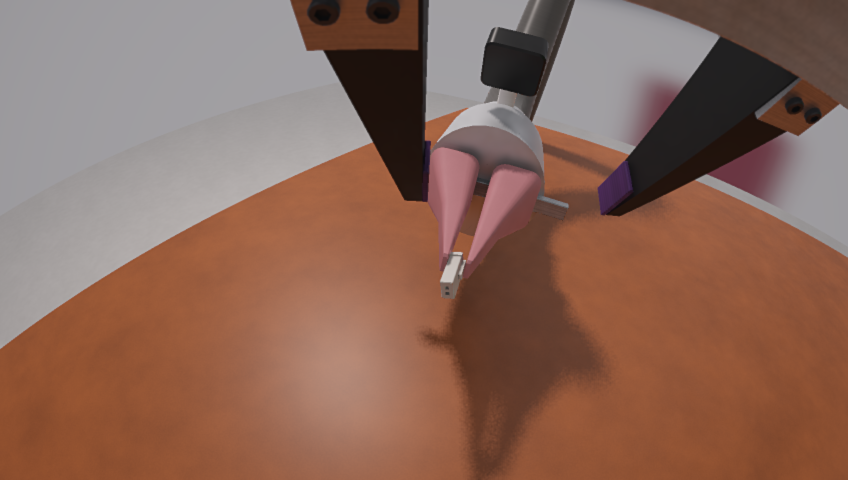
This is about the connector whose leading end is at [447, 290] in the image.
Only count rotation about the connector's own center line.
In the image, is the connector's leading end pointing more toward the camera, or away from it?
Toward
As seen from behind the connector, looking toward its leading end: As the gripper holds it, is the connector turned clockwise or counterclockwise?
Clockwise
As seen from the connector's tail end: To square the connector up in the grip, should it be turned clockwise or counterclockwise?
Counterclockwise
